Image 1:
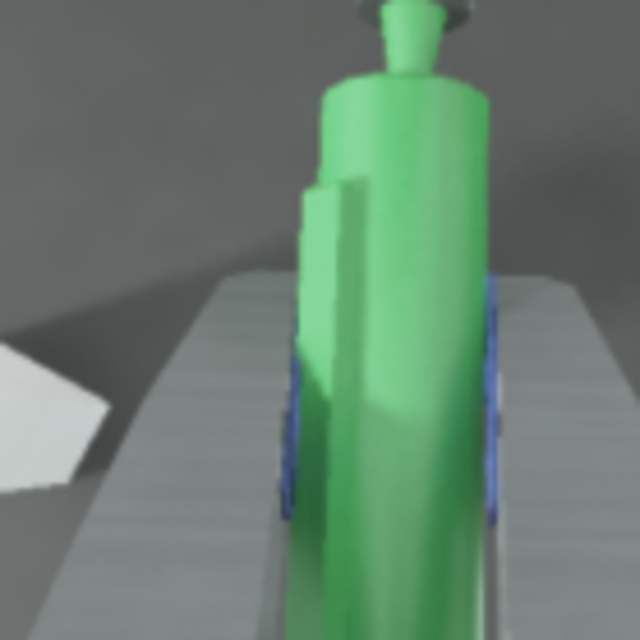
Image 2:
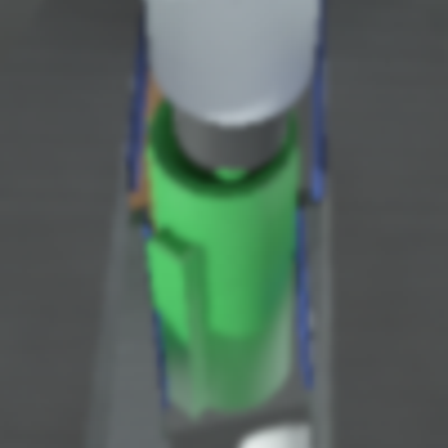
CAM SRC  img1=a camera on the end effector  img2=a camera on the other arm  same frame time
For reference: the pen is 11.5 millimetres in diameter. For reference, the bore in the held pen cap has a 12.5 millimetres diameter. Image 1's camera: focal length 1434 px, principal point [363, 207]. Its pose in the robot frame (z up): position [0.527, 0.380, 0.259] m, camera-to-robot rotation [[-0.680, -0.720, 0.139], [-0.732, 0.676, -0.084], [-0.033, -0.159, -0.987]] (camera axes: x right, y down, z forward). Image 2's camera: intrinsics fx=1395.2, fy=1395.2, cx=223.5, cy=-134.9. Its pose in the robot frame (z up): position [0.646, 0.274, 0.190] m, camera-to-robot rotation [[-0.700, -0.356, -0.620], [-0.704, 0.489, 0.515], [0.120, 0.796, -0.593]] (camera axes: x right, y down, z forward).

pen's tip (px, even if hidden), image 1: [410, 81]
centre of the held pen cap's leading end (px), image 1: [405, 101]
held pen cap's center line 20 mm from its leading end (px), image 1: [400, 312]
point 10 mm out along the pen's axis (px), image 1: [405, 186]
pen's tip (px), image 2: [231, 163]
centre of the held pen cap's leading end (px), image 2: [222, 131]
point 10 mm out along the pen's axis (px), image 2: [231, 217]
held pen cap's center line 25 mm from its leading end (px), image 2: [227, 252]
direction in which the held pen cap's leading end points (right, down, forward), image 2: [-0.02, -0.69, -0.73]
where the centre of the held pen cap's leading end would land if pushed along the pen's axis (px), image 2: [222, 129]
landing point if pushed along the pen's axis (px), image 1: [405, 97]
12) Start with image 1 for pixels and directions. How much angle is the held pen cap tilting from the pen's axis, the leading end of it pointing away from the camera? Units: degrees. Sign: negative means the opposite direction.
-1
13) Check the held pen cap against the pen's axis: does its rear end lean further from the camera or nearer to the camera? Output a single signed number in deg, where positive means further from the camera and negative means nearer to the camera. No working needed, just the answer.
1
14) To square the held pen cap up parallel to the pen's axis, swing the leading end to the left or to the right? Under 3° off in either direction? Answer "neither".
neither
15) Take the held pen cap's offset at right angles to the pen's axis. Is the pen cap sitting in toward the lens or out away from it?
out
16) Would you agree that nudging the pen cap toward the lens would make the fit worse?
No
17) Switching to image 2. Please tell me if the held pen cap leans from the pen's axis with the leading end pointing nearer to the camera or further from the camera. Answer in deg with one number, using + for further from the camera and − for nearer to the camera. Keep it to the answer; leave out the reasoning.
-1
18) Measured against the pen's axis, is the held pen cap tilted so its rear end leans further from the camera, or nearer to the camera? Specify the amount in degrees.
1° further
